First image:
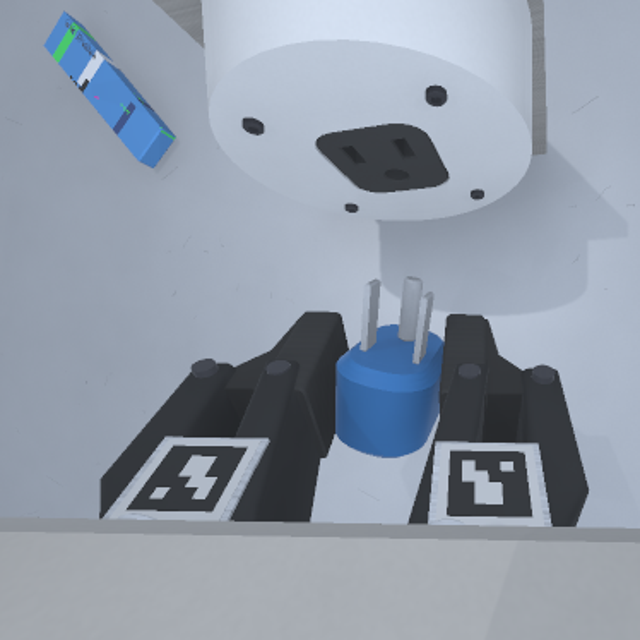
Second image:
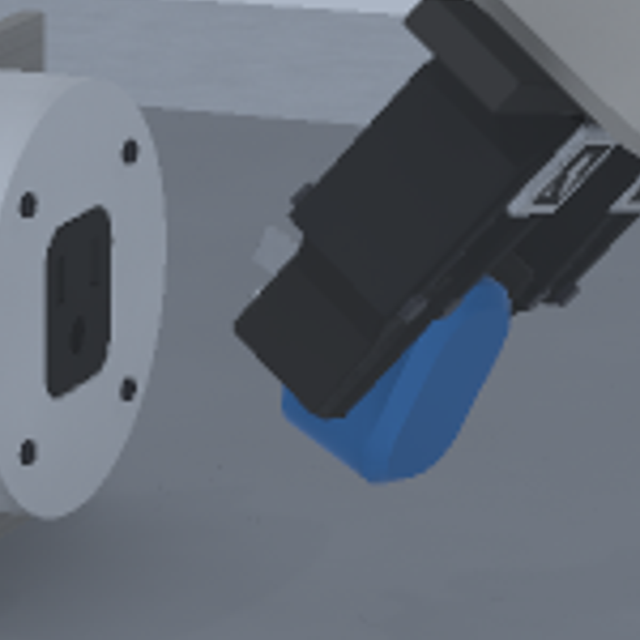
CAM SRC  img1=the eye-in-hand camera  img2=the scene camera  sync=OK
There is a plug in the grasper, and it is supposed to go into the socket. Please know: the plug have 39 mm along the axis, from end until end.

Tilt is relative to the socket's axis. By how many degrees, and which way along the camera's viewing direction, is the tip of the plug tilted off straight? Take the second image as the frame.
10° away from the camera
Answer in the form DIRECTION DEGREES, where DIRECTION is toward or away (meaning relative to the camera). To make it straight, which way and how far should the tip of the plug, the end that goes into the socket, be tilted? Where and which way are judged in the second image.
toward 10
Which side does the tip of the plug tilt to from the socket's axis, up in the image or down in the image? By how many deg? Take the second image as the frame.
Up, 26 degrees
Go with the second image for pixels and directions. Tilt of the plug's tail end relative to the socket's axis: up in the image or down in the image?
Down
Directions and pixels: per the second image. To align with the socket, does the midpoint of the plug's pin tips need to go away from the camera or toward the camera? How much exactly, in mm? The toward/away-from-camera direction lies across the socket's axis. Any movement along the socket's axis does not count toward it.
Toward, 5 mm
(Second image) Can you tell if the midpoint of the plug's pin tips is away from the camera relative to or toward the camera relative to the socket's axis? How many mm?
Away, 5 mm
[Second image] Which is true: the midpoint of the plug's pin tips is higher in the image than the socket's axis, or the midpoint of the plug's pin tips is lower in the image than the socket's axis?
Higher
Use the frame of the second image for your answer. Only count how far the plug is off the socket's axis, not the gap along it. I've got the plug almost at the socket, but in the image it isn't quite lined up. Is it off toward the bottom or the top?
top
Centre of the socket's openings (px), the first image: (387, 164)
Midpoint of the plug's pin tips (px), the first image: (406, 283)
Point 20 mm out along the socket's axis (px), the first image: (389, 247)
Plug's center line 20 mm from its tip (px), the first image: (398, 361)
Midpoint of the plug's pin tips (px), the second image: (271, 265)
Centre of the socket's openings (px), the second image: (79, 302)
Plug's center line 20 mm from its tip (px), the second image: (361, 331)
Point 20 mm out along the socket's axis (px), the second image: (191, 315)
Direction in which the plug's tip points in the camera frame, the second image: [-0.64, -0.57, 0.52]
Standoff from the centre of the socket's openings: 31 mm
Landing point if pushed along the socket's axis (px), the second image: (97, 246)
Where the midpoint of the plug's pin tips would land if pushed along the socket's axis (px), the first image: (403, 142)
